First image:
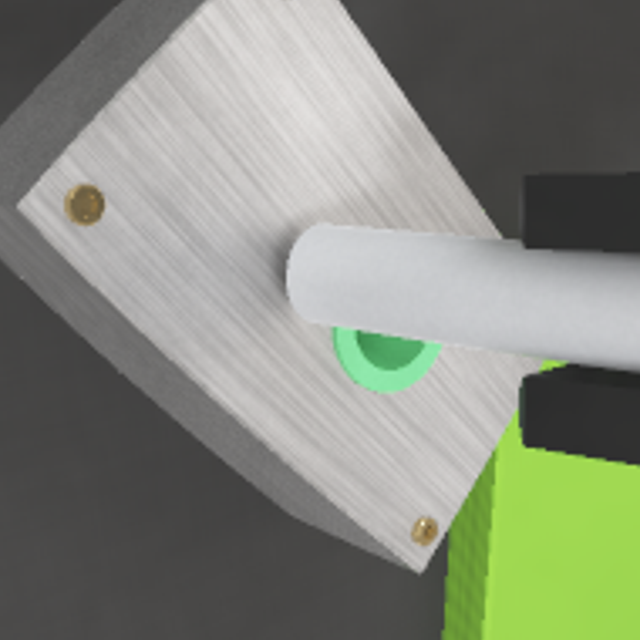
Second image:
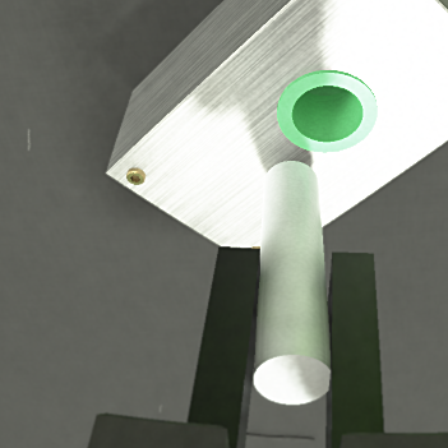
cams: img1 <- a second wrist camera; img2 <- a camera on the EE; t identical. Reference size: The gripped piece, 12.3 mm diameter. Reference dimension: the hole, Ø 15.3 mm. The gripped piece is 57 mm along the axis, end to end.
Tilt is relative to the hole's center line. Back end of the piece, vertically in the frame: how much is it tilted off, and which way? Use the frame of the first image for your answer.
2°, up
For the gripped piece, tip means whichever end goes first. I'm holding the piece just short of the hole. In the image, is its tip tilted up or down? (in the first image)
Down
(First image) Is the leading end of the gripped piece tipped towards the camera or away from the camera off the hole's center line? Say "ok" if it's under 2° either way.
towards
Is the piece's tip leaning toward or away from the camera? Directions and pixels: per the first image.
It's leaning toward the camera.
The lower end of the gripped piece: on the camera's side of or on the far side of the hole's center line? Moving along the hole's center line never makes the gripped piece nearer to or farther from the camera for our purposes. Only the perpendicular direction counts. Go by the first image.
camera's side
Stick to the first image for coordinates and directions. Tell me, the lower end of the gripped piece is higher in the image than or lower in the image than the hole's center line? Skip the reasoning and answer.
higher
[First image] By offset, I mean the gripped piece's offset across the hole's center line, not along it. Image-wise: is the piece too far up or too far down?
Too far up
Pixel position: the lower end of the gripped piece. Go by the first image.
[320, 273]
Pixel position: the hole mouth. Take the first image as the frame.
[395, 317]
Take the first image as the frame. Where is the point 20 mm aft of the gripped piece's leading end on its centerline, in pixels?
[455, 290]
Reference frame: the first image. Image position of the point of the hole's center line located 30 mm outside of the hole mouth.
[568, 348]
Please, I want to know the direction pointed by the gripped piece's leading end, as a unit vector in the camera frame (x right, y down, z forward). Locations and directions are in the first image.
[-0.85, -0.05, 0.53]
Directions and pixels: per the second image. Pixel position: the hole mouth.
[327, 114]
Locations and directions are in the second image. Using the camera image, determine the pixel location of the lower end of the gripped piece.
[291, 184]
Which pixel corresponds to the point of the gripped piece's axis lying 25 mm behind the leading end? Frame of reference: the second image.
[291, 254]
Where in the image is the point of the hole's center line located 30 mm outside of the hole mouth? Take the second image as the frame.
[333, 217]
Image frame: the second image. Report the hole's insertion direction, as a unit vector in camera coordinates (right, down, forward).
[0.01, -0.59, 0.81]
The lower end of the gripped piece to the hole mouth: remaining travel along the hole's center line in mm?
4.1 mm
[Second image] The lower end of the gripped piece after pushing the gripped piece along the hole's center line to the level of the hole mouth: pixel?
[291, 171]
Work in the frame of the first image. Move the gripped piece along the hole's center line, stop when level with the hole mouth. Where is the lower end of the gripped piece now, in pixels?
[300, 270]
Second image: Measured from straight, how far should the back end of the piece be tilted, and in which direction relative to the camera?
11°, away from the camera
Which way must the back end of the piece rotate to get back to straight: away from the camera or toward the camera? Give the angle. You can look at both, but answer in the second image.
Away from the camera, 11°
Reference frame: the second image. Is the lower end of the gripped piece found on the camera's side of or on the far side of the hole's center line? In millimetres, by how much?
16.4 mm to the far side
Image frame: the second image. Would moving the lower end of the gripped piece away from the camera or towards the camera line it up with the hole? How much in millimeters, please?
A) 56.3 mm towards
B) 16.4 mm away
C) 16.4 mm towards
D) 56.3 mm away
C
